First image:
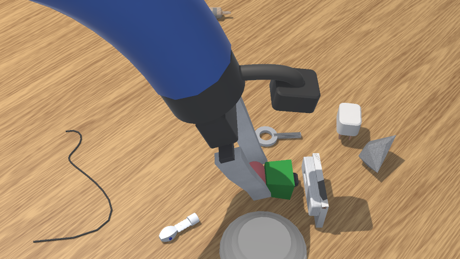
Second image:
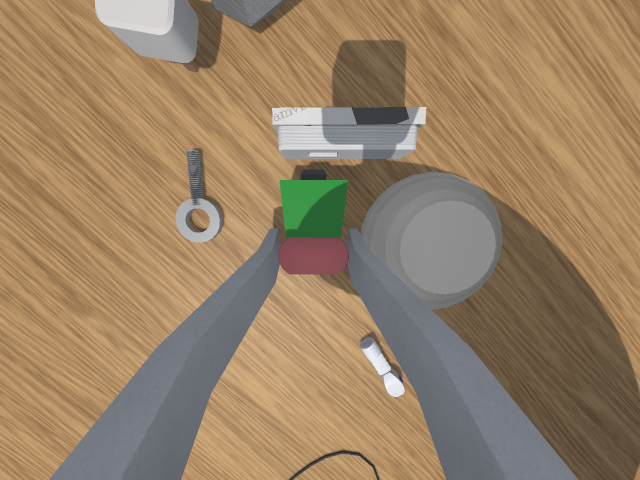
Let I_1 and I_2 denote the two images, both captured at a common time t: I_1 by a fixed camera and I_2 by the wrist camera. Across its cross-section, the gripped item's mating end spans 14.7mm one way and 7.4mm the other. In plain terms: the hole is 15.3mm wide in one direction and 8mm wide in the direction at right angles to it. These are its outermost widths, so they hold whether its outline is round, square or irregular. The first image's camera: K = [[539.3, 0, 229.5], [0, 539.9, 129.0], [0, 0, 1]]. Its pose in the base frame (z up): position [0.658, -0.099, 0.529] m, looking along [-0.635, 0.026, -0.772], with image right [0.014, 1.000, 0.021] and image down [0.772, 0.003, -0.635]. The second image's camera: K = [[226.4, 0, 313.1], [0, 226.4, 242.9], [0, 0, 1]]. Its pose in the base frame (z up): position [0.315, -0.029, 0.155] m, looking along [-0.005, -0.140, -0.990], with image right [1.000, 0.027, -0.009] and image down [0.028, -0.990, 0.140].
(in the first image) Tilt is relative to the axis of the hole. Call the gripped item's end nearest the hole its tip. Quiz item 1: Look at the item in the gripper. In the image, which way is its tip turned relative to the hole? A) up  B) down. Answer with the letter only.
B

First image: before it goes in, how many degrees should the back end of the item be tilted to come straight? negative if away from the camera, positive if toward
-4°

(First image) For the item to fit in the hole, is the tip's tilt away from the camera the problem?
Yes

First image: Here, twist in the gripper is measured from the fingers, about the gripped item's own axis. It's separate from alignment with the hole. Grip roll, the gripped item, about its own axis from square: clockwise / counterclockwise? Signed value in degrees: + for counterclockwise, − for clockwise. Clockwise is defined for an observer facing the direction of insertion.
0

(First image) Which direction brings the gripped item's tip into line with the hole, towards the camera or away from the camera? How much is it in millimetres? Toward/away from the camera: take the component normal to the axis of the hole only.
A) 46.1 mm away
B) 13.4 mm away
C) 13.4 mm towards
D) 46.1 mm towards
C

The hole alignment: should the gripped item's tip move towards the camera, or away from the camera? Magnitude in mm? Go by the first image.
Towards, 13.4 mm

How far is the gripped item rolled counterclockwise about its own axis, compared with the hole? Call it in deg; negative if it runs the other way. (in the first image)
-1
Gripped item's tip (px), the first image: [297, 179]
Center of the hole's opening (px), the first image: [304, 176]
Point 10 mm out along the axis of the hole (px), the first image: [296, 177]
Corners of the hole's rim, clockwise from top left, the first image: [304, 169], [306, 180], [305, 184], [303, 173]
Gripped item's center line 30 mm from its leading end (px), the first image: [271, 179]
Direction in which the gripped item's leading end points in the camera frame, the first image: [0.99, 0.03, 0.10]
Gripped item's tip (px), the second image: [313, 170]
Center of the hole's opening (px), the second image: [323, 154]
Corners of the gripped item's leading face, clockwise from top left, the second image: [303, 169], [324, 169], [323, 172], [303, 172]
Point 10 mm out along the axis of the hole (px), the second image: [322, 174]
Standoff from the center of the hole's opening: 6.0 mm
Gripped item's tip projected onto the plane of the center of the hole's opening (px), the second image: [313, 160]
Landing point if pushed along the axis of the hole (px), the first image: [302, 179]

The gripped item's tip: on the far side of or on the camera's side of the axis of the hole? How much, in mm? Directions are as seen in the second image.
Far side, 12.7 mm

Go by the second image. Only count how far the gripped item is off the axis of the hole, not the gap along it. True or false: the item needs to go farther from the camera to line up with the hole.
False

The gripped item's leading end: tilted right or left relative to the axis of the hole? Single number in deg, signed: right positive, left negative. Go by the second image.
0
